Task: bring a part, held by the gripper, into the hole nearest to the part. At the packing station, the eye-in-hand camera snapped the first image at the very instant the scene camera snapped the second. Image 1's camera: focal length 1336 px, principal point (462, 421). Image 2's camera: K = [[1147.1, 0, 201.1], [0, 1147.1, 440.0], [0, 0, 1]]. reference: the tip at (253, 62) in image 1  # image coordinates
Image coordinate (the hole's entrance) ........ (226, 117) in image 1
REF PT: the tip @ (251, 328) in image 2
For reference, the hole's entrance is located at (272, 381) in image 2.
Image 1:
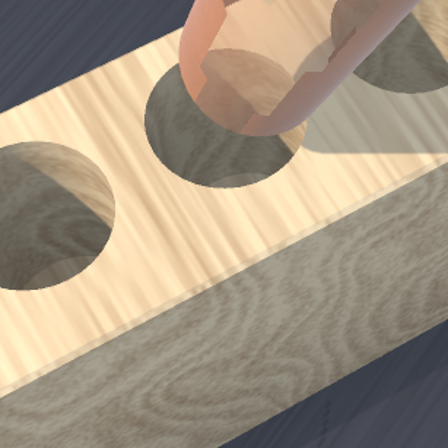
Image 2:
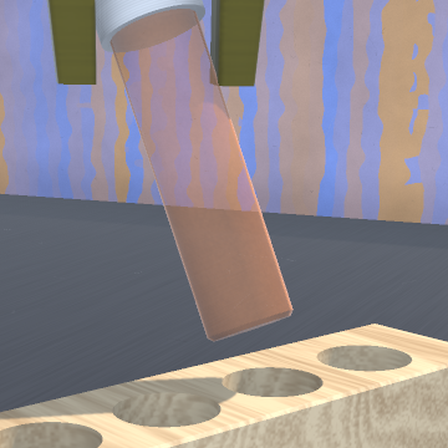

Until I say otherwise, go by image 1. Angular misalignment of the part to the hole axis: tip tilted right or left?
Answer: left
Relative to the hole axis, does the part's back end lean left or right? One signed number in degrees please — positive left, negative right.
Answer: -12
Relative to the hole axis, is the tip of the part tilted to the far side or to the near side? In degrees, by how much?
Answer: 22° to the far side
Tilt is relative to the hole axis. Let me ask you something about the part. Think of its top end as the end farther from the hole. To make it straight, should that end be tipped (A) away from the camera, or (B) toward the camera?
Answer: A
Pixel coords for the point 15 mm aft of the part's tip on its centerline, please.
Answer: (276, 29)
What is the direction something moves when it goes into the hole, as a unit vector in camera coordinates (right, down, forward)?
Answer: [-0.06, 0.34, 0.94]
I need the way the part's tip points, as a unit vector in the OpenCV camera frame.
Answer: [-0.32, 0.01, 0.95]
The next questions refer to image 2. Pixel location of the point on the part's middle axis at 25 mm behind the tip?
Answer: (214, 215)
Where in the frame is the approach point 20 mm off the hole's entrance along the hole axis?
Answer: (273, 290)
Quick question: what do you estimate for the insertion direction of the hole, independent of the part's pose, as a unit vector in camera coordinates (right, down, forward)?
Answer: [0.00, 0.94, 0.34]
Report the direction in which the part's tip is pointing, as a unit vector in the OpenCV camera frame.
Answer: [0.31, 0.95, 0.05]
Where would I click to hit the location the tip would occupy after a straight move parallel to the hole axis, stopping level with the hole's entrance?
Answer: (251, 383)
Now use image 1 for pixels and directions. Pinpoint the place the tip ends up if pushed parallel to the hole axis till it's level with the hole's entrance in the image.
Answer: (261, 115)
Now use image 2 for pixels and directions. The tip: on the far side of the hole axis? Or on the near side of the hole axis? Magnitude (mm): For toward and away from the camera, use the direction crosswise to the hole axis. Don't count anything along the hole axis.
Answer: 1.2 mm to the near side
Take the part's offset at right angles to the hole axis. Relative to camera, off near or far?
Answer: Near
